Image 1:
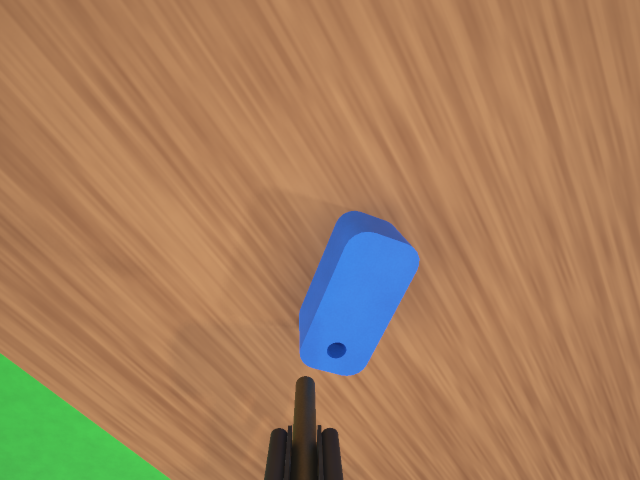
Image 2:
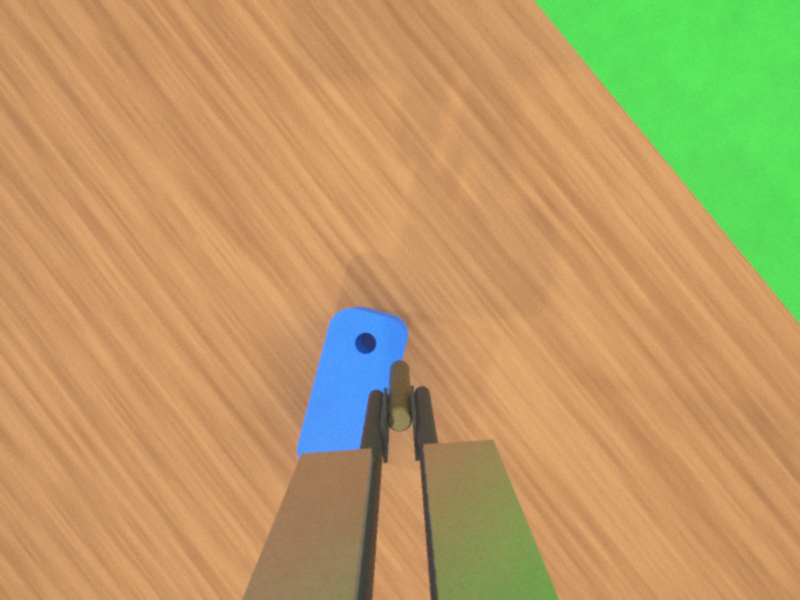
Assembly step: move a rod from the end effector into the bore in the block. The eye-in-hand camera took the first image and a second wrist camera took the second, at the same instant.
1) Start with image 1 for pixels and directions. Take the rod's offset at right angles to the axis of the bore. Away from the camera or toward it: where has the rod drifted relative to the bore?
Toward it
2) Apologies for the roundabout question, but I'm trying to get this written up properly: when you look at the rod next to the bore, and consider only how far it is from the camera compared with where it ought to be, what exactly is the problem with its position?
It's too close to the camera
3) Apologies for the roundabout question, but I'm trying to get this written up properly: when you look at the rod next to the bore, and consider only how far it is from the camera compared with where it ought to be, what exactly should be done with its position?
Move it farther from the camera
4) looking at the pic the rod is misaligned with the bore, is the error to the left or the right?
to the left
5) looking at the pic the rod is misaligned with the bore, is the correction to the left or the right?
to the right
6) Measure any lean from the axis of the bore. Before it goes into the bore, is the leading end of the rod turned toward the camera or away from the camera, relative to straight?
away
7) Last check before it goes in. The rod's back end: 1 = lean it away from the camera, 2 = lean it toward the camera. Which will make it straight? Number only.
1
